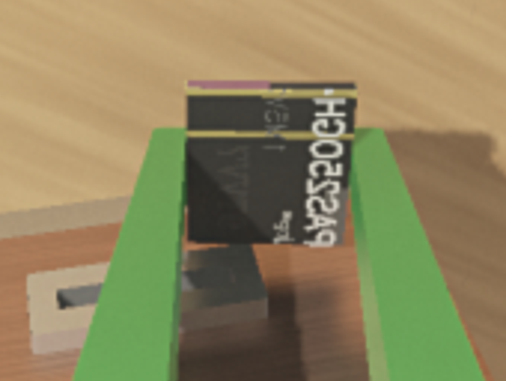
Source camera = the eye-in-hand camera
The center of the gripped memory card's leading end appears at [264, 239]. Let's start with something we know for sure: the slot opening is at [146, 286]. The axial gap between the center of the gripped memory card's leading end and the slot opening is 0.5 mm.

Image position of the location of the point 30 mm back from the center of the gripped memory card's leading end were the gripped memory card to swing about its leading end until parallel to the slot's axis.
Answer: [266, 73]
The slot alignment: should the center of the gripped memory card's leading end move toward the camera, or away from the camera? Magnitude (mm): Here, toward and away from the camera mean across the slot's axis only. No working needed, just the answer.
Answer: Toward, 8.9 mm
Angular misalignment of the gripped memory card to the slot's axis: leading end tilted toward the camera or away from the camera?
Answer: Away
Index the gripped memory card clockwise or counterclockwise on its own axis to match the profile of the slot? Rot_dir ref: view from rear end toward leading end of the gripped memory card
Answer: Counterclockwise
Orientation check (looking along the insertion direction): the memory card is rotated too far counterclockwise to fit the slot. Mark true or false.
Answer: False
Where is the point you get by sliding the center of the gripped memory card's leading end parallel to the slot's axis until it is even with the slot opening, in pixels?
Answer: [264, 242]
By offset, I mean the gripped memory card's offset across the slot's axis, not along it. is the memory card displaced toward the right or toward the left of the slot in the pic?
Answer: toward the right
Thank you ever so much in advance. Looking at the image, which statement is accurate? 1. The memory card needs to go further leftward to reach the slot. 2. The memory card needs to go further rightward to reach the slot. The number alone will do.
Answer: 1
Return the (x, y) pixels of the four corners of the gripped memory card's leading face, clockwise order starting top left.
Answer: [186, 233], [342, 235], [343, 246], [186, 244]
